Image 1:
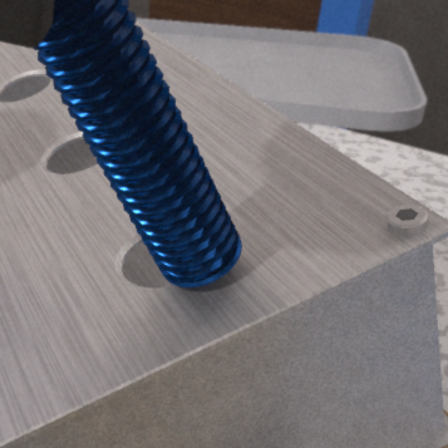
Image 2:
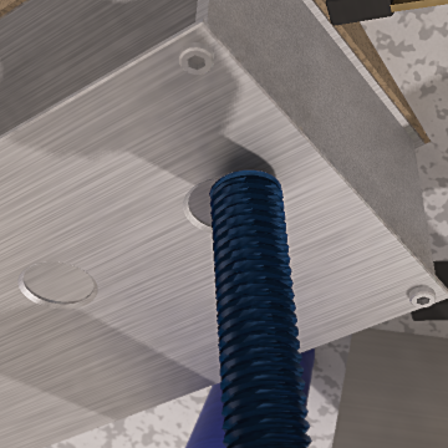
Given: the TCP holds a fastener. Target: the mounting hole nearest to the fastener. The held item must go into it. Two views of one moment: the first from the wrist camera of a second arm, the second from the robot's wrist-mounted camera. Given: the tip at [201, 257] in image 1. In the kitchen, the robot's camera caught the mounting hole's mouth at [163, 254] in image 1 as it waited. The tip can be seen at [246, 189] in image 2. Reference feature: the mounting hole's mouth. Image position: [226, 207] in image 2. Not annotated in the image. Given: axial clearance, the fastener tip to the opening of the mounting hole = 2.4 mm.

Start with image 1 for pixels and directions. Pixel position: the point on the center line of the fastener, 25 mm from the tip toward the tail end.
[147, 154]

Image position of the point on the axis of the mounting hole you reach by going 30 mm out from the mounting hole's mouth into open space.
[123, 122]

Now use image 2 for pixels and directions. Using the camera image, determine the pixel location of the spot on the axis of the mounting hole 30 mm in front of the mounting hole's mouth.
[220, 320]

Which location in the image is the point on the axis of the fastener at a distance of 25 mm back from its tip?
[254, 293]

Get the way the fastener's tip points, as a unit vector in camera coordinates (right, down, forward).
[-0.09, -0.79, 0.60]

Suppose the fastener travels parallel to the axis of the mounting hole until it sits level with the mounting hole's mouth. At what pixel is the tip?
[246, 181]

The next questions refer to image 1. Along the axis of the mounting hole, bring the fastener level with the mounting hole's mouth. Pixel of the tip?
[204, 267]

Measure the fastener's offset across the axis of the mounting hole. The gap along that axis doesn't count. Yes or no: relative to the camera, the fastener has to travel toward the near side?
No

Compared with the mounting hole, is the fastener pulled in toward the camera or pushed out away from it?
Pulled in

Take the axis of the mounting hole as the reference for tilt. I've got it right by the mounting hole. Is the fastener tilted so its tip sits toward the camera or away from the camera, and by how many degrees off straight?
Tip away from the camera, 2°

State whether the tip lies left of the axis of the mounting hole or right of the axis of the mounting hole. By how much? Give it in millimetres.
right, 6.6 mm

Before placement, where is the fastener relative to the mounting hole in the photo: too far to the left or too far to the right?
It's too far to the right.

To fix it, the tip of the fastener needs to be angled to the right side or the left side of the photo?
It needs to be angled to the left side.

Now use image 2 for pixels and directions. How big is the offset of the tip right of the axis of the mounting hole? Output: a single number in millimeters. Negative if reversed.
4.1

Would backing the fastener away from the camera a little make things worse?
No

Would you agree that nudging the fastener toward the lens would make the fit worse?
Yes

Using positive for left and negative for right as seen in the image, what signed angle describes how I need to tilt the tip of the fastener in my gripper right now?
-6°

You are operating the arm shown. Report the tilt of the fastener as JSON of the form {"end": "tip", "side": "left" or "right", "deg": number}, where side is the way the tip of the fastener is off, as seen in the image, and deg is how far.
{"end": "tip", "side": "left", "deg": 6}
